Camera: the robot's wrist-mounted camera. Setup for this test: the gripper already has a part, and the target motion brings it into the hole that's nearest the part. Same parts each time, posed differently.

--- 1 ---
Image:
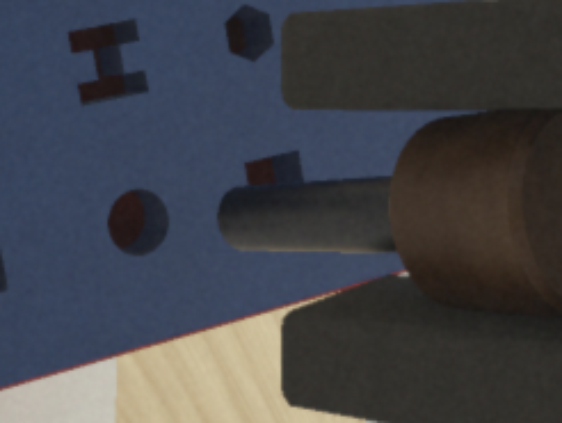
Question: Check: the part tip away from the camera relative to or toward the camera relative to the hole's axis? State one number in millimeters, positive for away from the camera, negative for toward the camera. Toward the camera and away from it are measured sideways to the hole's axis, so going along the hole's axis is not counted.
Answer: -5

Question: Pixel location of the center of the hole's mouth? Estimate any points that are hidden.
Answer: (138, 222)

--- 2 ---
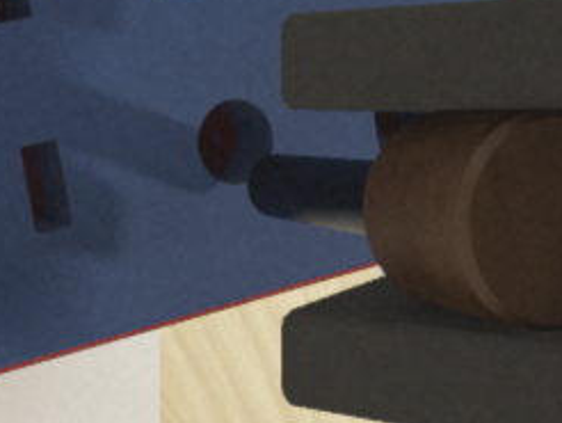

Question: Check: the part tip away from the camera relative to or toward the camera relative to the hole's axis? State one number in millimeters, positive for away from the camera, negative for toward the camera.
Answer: 2

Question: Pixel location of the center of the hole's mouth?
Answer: (235, 142)

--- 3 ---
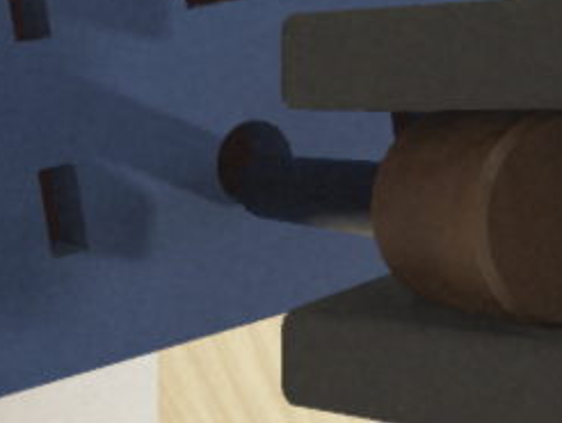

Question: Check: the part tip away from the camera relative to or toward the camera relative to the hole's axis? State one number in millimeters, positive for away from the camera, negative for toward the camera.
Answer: 0

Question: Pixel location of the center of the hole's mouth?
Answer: (255, 163)

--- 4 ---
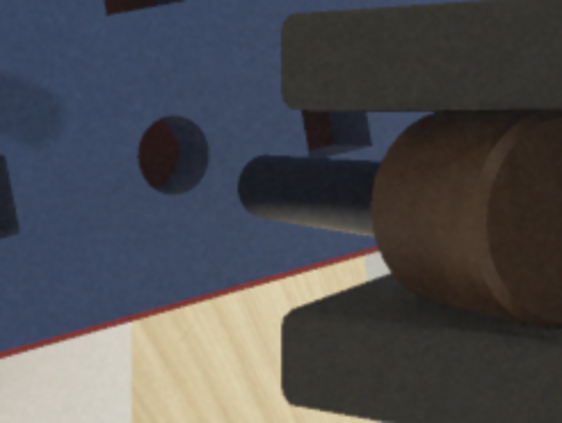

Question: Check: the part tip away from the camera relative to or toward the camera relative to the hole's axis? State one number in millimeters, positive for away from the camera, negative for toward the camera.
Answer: 3

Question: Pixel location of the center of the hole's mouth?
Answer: (173, 155)

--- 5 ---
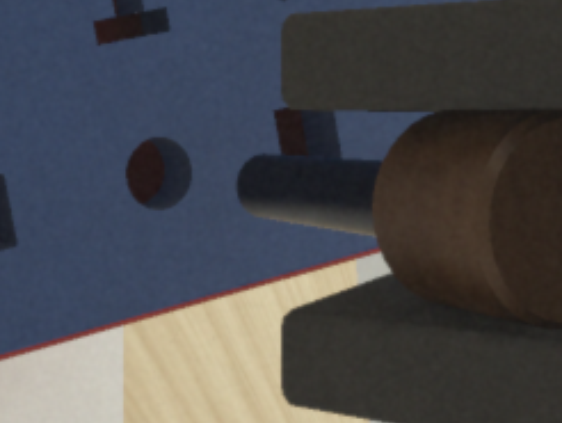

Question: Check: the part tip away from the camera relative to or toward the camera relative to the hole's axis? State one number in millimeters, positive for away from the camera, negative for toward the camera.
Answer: 0

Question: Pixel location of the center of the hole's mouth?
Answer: (159, 173)

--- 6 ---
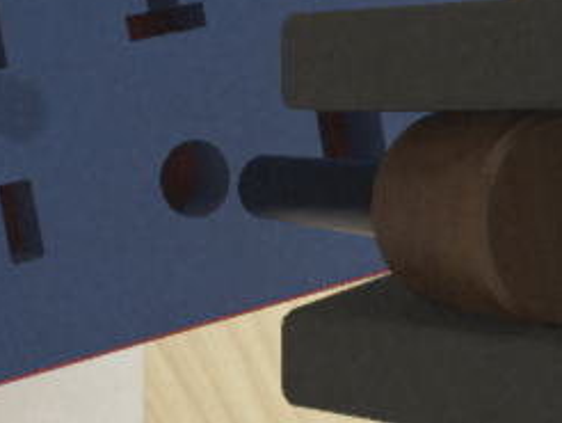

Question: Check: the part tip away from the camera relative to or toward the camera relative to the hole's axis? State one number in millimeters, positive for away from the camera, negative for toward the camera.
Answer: 0

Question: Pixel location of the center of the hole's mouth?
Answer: (195, 179)

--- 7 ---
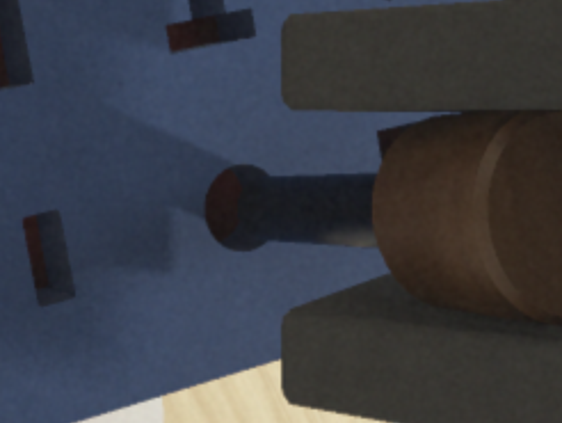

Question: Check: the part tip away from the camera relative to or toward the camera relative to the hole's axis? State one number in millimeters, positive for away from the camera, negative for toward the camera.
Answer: 1

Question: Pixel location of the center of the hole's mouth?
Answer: (243, 207)

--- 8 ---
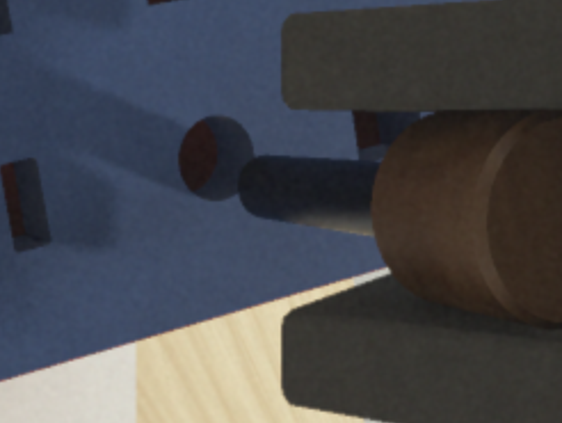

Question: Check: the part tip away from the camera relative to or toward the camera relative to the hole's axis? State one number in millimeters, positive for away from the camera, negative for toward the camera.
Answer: 3

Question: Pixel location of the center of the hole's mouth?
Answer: (216, 158)
